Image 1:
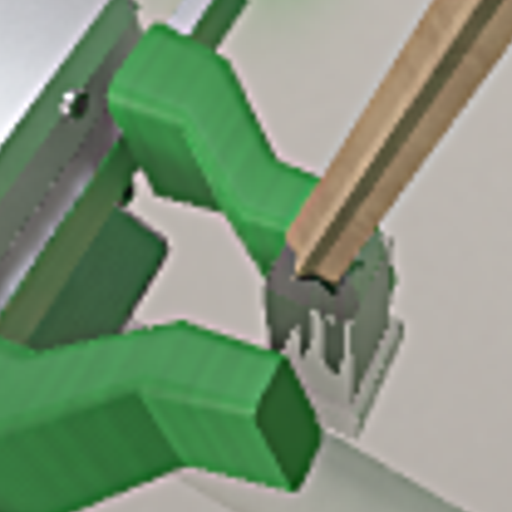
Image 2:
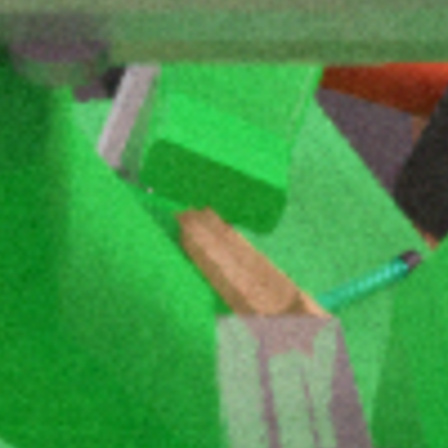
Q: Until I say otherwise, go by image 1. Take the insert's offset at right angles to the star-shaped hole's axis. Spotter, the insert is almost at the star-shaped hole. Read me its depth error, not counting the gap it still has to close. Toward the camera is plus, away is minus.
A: +3 mm
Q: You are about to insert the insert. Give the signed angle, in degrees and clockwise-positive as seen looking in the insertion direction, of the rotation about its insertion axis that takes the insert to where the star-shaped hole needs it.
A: +22.6°
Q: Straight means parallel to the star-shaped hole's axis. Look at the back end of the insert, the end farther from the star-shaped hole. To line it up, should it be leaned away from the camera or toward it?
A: Away
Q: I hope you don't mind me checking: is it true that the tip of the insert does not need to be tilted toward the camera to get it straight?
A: No
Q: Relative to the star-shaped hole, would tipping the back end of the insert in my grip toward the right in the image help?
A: No
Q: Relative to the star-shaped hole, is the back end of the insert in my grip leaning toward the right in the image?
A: Yes
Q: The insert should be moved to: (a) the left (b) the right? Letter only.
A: b
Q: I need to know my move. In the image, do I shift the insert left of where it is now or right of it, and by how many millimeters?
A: Right of it, 1 mm
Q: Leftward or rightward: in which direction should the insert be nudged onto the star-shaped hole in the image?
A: Rightward
